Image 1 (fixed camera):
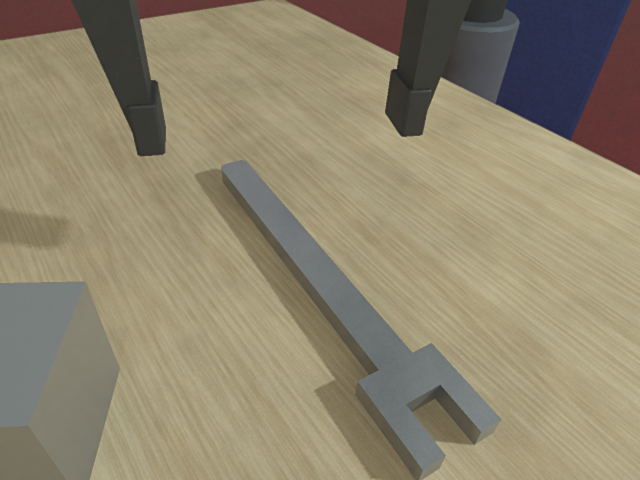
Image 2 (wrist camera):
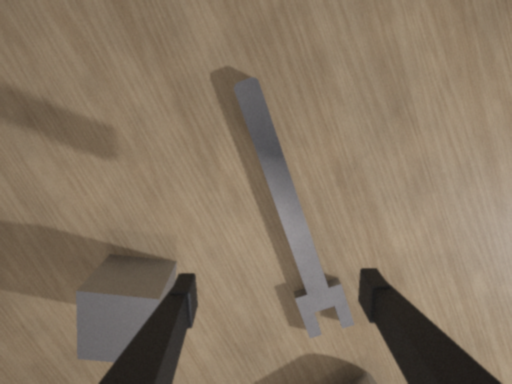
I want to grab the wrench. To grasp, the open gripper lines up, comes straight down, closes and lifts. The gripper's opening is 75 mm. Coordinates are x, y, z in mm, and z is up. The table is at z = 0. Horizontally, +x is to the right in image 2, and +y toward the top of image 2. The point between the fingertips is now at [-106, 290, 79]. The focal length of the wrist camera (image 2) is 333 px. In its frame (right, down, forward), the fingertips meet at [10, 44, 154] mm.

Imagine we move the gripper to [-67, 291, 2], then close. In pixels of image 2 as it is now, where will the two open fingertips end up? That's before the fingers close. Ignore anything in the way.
[271, 227] and [380, 224]

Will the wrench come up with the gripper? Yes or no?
Yes

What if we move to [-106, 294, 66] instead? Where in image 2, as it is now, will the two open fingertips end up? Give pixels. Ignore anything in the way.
[200, 267] and [351, 263]

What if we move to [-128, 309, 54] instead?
[160, 231] and [304, 227]
